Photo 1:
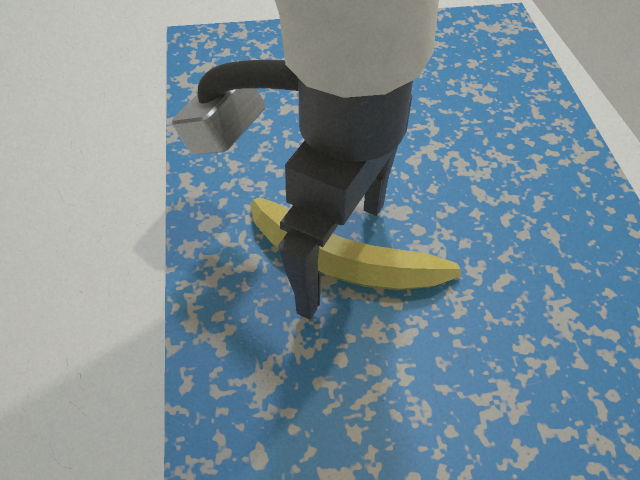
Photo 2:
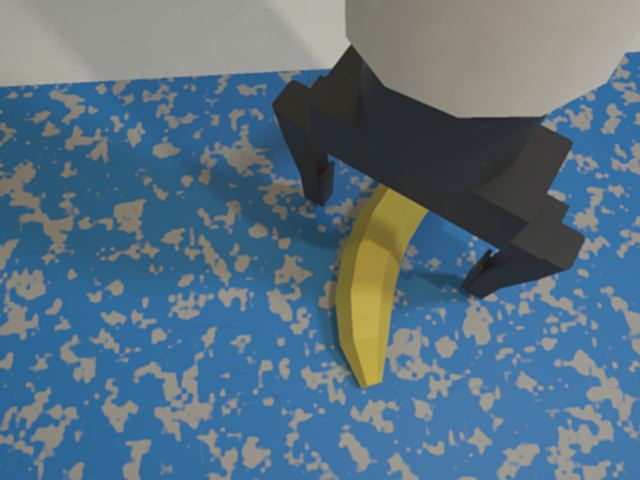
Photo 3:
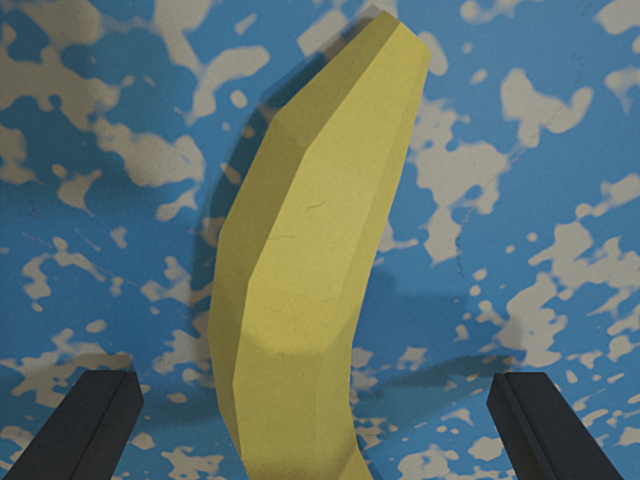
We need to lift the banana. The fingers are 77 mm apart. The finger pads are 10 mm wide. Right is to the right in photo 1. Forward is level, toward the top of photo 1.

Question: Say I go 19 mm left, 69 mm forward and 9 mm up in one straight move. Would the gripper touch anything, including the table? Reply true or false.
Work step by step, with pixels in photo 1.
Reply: Path of the gripper's tip: (342, 255) to (312, 164)
Height above the table: 7 mm to 16 mm
After 25 mm, a finger hits the banana at (308, 265).
Answer: true
